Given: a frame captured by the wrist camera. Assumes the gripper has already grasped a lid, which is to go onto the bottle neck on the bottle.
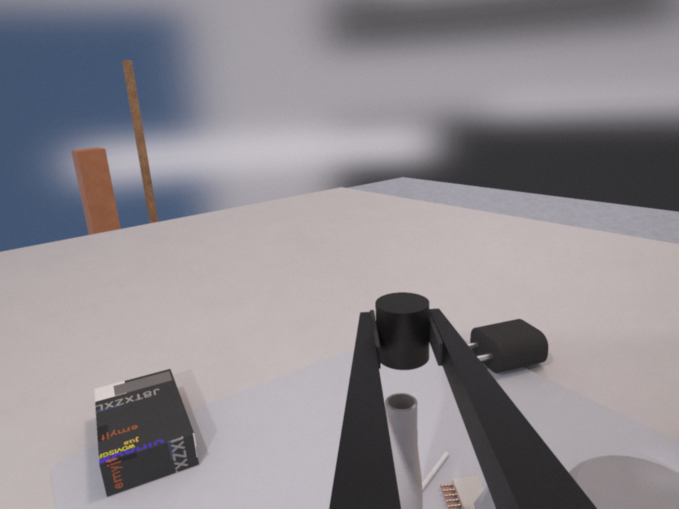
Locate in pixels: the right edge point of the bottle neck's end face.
(417,401)
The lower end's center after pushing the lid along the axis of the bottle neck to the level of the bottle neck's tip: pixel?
(403,401)
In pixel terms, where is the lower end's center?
(403,357)
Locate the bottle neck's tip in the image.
(401,401)
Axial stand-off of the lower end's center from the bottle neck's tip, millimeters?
16 mm
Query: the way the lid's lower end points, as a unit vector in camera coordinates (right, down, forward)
[0.05, 0.95, 0.30]
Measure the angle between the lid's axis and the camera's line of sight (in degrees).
61°
